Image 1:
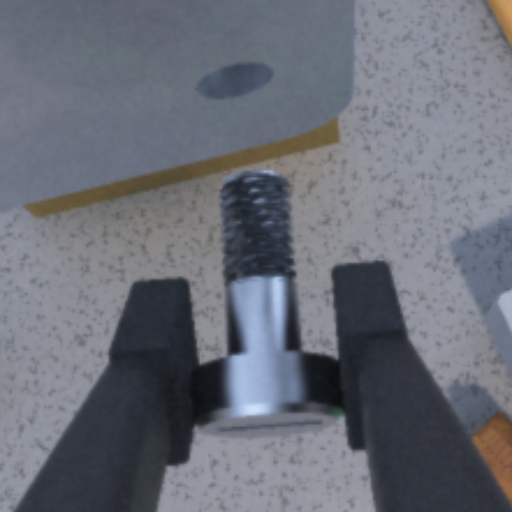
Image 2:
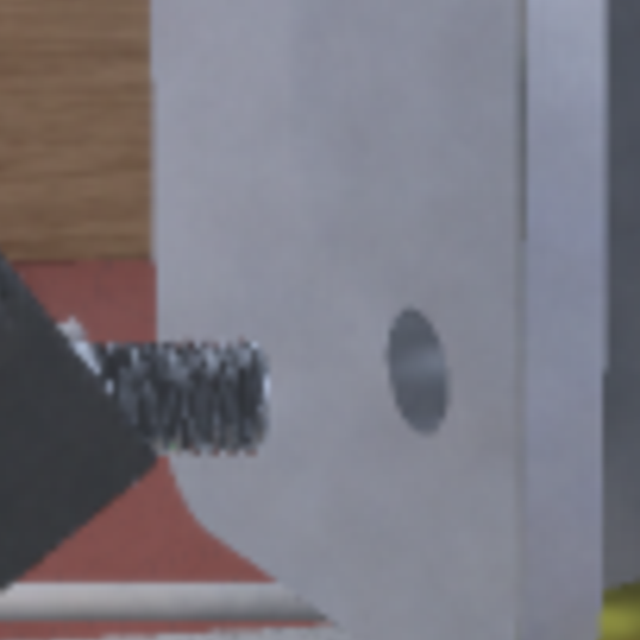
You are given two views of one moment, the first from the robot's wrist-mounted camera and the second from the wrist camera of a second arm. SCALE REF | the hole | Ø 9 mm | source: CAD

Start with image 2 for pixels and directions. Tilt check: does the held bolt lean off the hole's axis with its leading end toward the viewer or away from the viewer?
Toward
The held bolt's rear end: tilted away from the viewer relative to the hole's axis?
Yes
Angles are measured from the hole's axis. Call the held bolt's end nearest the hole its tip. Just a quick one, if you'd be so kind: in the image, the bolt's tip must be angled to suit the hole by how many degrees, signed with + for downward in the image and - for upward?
-9°
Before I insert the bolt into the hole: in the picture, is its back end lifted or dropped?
Lifted
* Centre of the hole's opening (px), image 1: (235,81)
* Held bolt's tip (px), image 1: (254,183)
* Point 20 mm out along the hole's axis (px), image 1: (276,246)
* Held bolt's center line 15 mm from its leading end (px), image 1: (262,315)
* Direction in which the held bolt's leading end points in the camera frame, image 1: [-0.07, -0.91, 0.41]
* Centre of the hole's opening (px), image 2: (417,371)
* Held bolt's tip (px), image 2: (255,397)
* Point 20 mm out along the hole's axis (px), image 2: (158,419)
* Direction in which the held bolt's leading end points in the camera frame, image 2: [0.91, 0.05, 0.41]
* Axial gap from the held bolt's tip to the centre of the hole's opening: 12.5 mm
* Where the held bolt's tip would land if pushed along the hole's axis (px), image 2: (412,368)
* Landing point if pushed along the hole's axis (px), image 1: (229,82)
